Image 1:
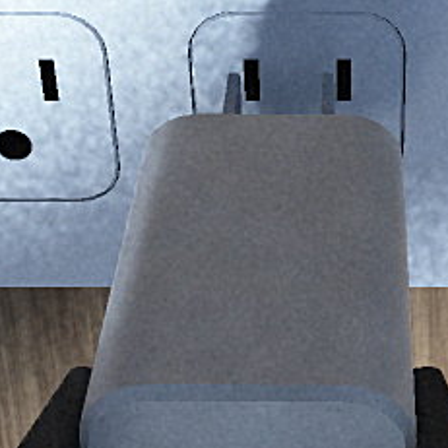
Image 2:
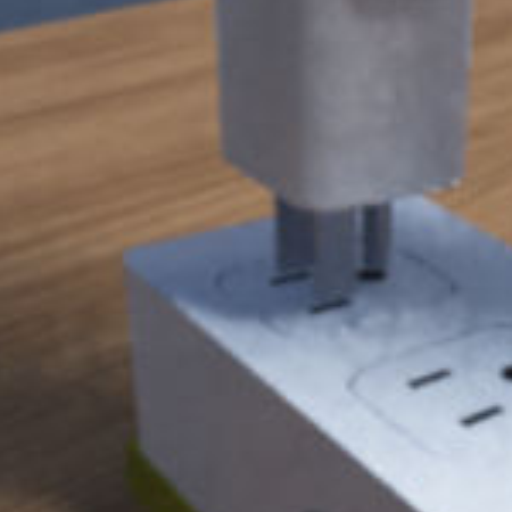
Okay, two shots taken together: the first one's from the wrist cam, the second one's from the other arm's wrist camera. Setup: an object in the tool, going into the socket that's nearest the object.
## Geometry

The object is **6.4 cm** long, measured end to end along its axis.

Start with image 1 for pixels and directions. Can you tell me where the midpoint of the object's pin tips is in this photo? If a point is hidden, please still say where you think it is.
(283, 120)

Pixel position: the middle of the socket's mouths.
(298, 110)

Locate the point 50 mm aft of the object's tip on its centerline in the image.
(259, 396)

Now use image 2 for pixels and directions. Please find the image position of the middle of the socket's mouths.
(338, 284)

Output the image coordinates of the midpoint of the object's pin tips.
(344, 275)

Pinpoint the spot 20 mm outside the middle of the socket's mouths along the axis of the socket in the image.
(335, 171)

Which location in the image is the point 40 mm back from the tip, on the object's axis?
(344, 37)

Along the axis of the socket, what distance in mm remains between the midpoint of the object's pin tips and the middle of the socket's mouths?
2.5 mm

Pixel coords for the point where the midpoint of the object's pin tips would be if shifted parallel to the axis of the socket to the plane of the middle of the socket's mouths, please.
(345, 288)

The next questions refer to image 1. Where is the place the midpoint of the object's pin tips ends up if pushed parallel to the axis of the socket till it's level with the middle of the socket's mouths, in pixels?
(284, 110)

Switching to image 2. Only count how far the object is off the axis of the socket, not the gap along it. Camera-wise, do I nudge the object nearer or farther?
farther

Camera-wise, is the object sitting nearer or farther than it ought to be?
nearer

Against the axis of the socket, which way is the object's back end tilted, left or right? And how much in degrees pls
right, 1°

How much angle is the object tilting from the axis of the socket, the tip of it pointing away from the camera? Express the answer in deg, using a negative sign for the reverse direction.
0
